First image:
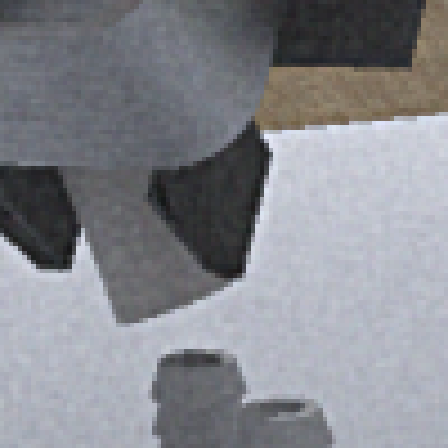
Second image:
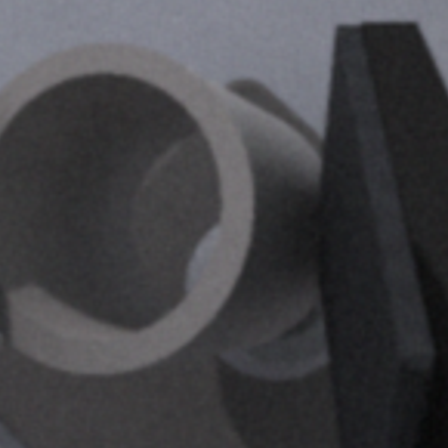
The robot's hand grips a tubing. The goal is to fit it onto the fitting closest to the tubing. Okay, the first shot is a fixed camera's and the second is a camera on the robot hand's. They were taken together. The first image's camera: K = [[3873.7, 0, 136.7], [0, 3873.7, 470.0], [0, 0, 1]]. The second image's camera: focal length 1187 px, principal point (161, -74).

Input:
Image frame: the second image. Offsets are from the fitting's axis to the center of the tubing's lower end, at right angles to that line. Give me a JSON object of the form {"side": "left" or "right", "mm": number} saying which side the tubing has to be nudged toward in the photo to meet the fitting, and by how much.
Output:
{"side": "right", "mm": 5.6}
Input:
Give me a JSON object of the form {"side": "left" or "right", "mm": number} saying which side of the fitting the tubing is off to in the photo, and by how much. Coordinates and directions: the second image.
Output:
{"side": "left", "mm": 5.6}
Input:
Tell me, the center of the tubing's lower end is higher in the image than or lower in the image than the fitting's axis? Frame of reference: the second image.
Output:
higher
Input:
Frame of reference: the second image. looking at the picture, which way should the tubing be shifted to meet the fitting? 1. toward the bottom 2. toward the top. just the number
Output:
1
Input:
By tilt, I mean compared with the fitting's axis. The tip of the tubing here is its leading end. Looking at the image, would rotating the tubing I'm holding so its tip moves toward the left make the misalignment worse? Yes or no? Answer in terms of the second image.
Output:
No
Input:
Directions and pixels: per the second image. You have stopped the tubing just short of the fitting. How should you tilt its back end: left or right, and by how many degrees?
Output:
Right, 19°
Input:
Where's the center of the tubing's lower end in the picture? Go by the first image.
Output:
(176, 303)
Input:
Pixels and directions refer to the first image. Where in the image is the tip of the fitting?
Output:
(196, 359)
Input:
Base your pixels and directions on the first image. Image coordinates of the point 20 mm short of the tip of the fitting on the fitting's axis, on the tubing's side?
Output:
(189, 237)
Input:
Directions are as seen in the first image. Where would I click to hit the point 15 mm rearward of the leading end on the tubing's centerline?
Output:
(143, 215)
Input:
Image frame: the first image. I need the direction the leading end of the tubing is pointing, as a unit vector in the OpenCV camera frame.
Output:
[0.35, 0.93, 0.14]
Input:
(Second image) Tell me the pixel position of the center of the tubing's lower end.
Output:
(223, 224)
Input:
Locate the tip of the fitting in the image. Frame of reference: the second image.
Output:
(281, 291)
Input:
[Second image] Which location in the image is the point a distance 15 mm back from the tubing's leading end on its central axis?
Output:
(168, 215)
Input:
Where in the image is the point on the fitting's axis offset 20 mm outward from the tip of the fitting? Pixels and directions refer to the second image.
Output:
(310, 296)
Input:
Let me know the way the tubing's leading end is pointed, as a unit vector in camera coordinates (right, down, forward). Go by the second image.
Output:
[0.31, 0.27, 0.91]
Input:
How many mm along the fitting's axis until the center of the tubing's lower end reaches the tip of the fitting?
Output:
7.5 mm
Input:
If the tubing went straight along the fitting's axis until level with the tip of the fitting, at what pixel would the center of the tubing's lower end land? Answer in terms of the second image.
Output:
(218, 227)
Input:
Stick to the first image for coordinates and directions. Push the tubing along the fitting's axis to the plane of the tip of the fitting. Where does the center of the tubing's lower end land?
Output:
(179, 348)
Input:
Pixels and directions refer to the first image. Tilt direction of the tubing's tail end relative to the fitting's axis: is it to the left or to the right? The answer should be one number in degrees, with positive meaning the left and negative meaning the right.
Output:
17
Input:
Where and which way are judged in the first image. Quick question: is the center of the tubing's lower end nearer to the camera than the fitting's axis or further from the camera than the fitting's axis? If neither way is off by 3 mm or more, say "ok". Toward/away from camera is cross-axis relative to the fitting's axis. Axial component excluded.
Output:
further
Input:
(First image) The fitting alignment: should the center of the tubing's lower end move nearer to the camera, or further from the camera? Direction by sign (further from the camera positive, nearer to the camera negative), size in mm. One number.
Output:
-7.5
